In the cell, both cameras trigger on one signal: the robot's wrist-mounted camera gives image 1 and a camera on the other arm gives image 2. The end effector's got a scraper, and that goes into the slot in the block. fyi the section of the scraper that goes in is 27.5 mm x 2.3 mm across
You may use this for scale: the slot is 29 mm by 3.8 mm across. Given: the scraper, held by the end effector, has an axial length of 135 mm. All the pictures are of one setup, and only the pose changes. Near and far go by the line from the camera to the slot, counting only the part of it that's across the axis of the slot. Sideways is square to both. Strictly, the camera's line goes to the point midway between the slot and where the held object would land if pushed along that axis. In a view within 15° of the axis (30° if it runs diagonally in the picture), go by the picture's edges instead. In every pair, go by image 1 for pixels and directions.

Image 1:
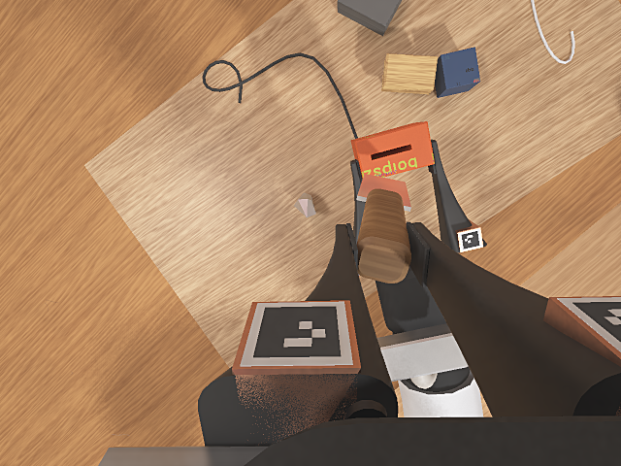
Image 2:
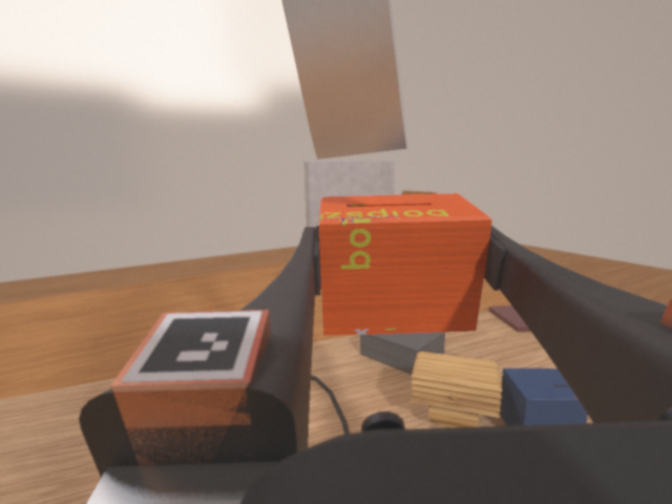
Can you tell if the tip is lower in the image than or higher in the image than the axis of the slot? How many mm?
lower, 16.3 mm
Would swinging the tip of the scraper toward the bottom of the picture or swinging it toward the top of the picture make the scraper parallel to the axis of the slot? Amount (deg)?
down, 4°
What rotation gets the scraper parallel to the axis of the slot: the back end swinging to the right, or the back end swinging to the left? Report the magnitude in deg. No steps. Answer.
right, 9°
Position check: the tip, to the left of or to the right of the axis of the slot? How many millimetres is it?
left, 7.0 mm
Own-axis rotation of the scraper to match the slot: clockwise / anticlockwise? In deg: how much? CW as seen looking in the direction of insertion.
anticlockwise, 25°
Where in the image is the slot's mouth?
(391, 152)

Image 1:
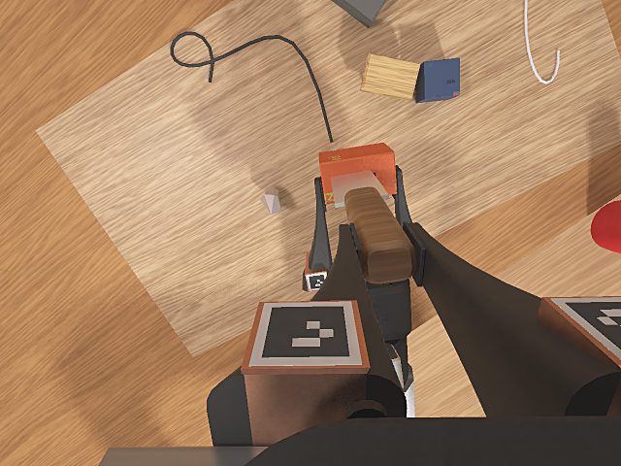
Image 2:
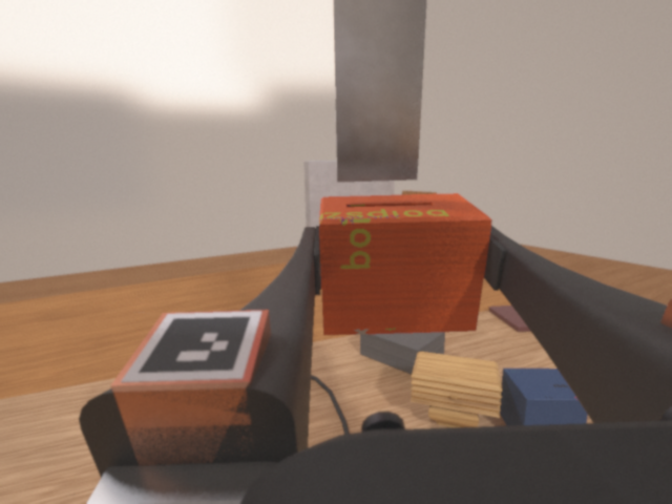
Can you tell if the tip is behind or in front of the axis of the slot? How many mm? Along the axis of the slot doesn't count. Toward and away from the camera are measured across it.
in front, 5.8 mm
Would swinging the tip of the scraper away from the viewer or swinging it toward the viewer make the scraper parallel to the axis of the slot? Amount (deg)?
toward, 2°
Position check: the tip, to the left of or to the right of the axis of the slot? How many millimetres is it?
left, 2.2 mm
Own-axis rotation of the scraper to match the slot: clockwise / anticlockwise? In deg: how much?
clockwise, 1°
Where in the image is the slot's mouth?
(355, 178)
